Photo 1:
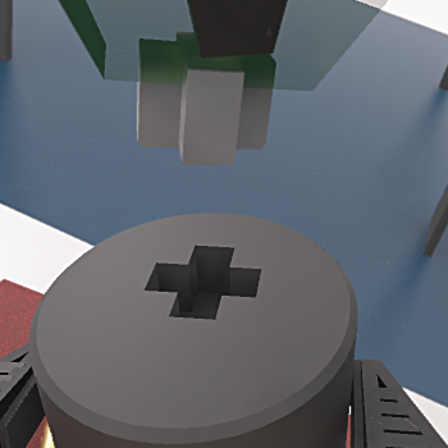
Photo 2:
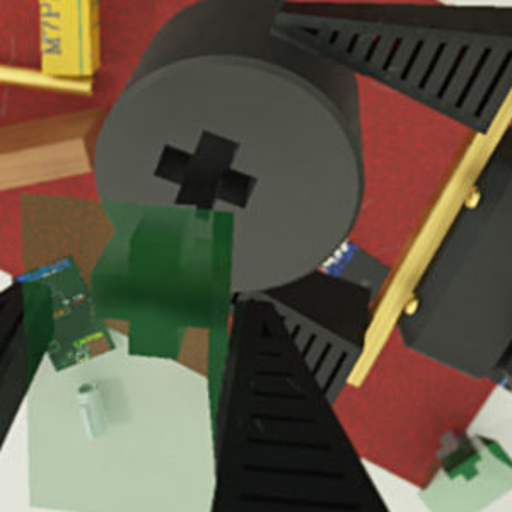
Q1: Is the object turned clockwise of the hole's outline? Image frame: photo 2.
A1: No.
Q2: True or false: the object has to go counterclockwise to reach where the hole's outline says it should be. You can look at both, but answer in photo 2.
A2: False.
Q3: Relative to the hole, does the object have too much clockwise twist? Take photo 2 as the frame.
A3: No.
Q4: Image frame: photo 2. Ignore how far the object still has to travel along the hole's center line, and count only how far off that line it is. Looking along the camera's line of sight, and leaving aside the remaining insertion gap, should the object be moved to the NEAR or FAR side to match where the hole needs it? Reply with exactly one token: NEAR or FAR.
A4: FAR
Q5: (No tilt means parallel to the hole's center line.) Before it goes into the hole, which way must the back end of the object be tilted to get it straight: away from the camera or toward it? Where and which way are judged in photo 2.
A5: The back end must be tilted 7° away from the camera.
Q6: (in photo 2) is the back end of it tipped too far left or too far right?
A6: left
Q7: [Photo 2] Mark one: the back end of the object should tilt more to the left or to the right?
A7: right
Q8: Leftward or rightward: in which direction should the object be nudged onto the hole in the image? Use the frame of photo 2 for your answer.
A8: Rightward
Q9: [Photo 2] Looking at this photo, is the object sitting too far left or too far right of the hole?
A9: It's sitting too far left.
